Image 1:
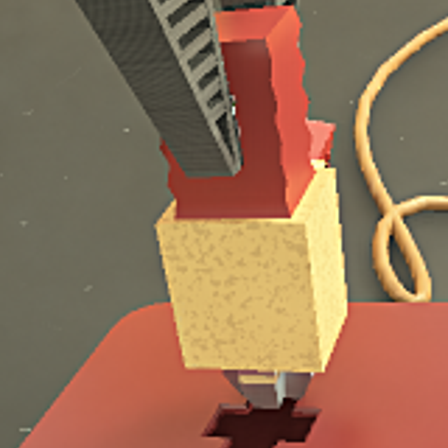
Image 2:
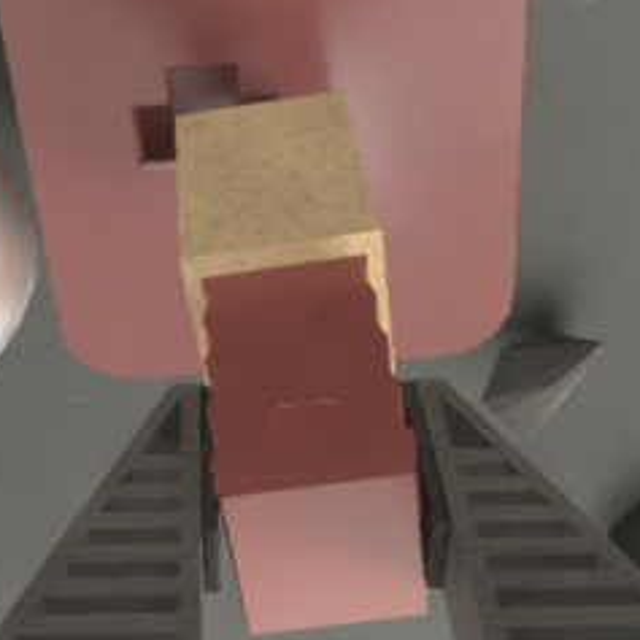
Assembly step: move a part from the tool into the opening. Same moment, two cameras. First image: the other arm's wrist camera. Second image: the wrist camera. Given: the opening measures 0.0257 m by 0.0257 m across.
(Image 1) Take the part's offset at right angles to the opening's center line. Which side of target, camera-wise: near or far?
Far.

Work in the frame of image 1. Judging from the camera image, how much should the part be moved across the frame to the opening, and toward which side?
5 mm toward the left

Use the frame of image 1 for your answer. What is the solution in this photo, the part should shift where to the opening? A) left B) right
A

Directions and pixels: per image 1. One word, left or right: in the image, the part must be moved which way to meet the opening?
left

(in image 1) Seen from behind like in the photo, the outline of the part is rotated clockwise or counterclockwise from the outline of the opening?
counterclockwise

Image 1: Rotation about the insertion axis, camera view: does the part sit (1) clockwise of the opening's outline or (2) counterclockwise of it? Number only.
2

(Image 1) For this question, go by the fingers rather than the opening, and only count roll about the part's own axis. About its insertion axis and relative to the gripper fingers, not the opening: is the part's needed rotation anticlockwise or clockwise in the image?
clockwise

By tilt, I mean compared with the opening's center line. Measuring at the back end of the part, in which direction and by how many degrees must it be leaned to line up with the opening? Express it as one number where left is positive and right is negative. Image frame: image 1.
+3°

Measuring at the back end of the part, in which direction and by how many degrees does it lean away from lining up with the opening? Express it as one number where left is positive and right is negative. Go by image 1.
-3°
